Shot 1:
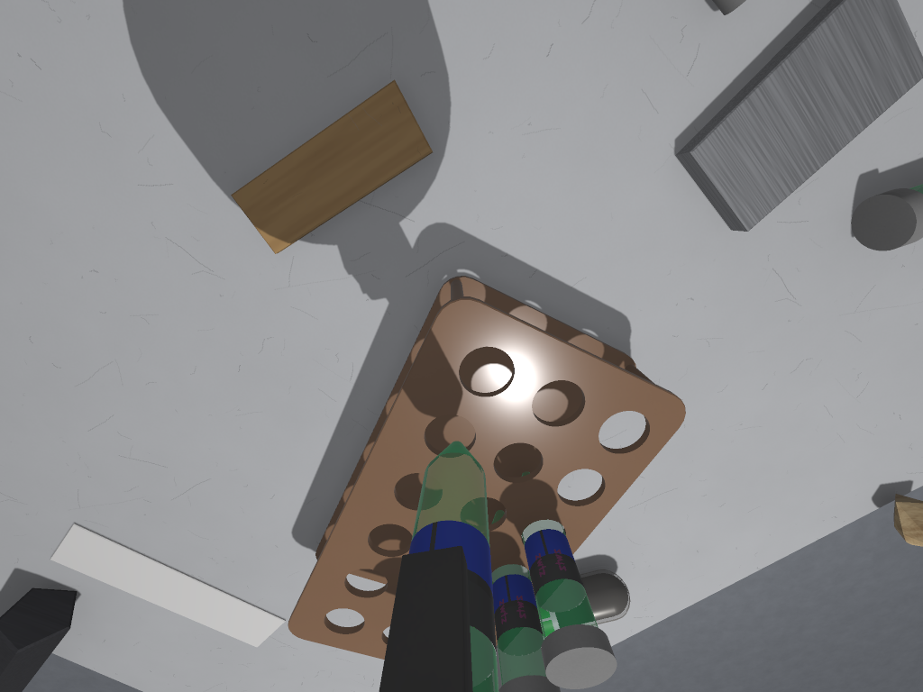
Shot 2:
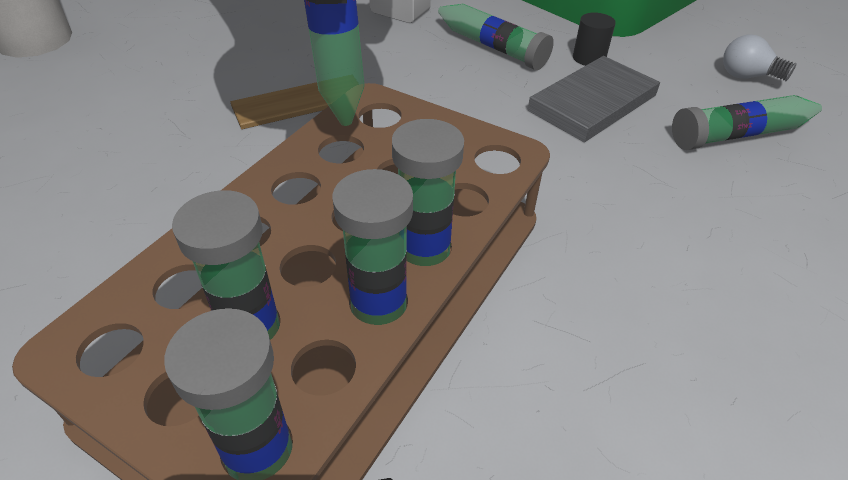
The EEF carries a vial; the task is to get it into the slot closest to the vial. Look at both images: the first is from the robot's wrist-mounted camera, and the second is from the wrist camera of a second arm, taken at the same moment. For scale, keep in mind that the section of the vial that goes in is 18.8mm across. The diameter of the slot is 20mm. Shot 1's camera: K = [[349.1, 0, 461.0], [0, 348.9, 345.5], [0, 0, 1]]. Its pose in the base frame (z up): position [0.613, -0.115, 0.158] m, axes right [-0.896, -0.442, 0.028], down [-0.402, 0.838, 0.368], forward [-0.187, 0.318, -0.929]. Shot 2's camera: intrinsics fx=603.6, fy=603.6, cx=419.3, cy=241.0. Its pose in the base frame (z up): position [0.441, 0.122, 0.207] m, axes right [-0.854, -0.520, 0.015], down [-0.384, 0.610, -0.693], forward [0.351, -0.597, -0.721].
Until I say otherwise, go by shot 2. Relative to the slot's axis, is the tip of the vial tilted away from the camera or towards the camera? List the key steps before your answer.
Tip at (346, 122)
30 mm back along its center line: (337, 56)
If it were straight, that would be at (340, 58)
The difference has a component of 2.9 px away from the camera
At about 1.3 px/mm, that's 2.9 / 1.3 = 2.2 mm
Its rear end leans asin(2.2 / 30) = 4° that way, so its tip points towards the camera
So: Towards

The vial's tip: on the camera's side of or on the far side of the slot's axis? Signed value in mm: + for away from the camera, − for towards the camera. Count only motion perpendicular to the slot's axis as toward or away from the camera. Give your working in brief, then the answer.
Shot 2: tip at (346, 122), slot at (341, 148)
Shot 1: tip at (456, 446), slot at (450, 436)
Let g be the gap along the axis, d the offset away from shot 2's camera, and s the offset to the right in shot 2
s ≈ 3.2 mm
In shot 2 it looks 10.7 mm out along the axis: 0.8 g + 0.6 d = 10.7
In shot 1 it looks 3.4 mm out along the axis: 0.59 g - 0.78 d - 0.2 s = 3.4
Solving: g = 11.0 mm, d = 3.2 mm
So: 3.2

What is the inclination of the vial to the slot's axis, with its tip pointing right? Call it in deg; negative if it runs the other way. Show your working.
Tip at (346, 122)
30 mm back along its center line: (337, 56)
If it were straight, that would be at (340, 58)
The difference has a component of 2.9 px left
At about 2.58 px/mm, that's 2.9 / 2.58 = 1.1 mm
Its rear end leans asin(1.1 / 30) = 2° that way, so its tip points right
So: 2
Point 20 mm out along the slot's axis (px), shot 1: (450, 473)
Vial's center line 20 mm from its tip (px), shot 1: (454, 485)
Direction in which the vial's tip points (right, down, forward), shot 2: [0.03, 0.74, 0.67]
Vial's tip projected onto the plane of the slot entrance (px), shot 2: (348, 143)
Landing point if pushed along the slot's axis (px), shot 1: (456, 428)

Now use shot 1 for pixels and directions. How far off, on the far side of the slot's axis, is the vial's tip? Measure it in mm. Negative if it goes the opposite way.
-3.8
